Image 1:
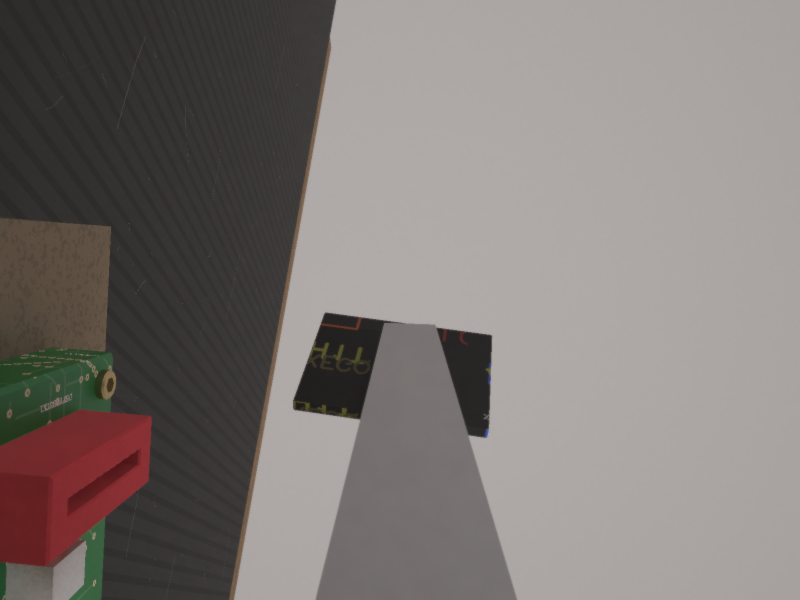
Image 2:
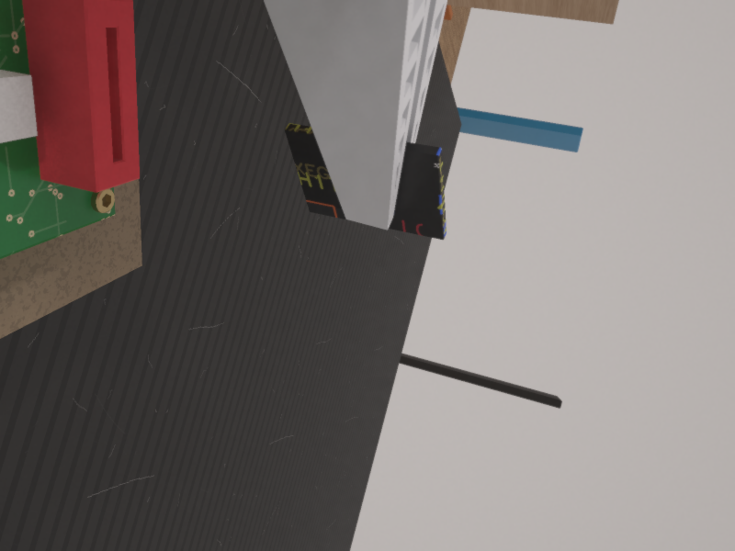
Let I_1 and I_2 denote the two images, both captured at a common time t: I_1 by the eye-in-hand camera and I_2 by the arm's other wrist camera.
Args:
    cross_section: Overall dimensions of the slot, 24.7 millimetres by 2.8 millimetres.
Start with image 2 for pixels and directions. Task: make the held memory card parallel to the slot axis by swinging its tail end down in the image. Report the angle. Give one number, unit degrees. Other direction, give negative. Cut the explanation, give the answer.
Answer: 1
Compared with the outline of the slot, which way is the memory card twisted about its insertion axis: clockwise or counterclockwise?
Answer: It's twisted counterclockwise.
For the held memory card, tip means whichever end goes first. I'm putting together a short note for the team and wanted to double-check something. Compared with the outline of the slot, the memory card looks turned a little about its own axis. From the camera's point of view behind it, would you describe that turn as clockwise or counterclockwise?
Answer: Counterclockwise
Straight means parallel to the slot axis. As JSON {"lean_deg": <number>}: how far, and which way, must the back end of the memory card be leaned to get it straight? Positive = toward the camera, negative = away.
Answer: {"lean_deg": -3}
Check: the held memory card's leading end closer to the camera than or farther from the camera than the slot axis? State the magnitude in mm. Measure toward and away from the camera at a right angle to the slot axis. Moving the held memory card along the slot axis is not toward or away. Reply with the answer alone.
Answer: farther, 23 mm
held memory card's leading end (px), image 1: (309, 357)
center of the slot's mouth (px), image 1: (108, 480)
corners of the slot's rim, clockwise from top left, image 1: (68, 499), (140, 449), (139, 465), (68, 518)
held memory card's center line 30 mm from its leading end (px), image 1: (478, 381)
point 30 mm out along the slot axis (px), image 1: (291, 497)
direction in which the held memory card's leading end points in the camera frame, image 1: [-0.99, -0.13, 0.06]
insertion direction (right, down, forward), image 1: [-1.00, -0.08, 0.04]
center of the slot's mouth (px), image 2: (116, 97)
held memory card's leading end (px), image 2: (299, 170)
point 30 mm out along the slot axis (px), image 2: (256, 123)
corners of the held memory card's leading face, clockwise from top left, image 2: (288, 122), (312, 205), (309, 211), (283, 129)
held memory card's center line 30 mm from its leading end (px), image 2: (433, 195)
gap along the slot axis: 29 mm
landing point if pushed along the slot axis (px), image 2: (181, 146)
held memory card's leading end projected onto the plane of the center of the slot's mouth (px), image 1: (147, 343)
